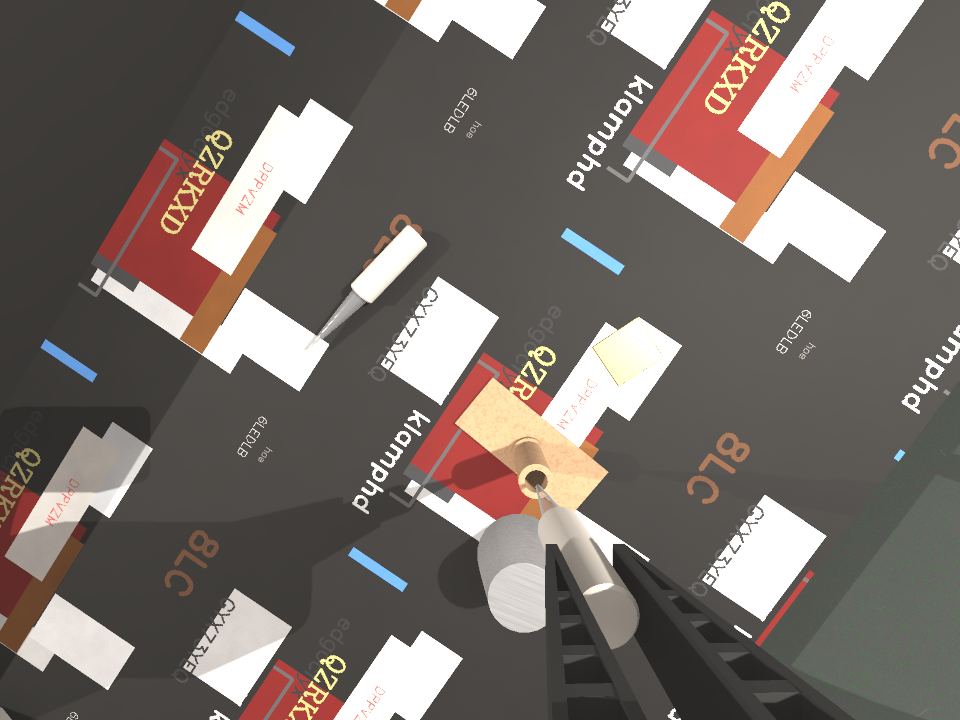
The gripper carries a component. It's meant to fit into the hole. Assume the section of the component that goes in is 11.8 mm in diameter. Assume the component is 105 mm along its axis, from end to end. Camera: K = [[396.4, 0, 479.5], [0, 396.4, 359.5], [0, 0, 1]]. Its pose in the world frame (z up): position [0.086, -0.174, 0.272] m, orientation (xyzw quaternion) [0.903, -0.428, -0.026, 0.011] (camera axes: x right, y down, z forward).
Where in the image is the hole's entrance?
[536, 481]
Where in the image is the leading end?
[537, 486]
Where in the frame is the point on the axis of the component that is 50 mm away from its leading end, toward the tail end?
[559, 528]
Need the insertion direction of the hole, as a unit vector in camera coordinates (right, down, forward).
[0.04, -0.04, 1.00]
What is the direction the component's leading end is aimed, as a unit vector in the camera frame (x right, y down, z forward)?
[-0.03, -0.01, 1.00]
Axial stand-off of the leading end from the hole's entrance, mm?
8 mm
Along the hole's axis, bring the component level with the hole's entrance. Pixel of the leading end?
[536, 481]
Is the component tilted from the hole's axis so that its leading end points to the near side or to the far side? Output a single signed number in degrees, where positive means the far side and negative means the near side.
0.5
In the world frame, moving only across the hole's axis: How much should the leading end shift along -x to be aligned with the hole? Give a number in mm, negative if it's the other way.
0
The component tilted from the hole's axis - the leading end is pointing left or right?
left
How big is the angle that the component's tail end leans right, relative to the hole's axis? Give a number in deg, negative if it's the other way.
4.1
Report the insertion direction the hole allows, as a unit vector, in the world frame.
[0.00, 0.00, -1.00]
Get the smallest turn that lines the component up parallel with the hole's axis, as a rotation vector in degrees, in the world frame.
[-2, -4, 0]
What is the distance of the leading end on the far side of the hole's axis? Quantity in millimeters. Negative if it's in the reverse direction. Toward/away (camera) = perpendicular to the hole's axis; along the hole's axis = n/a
0
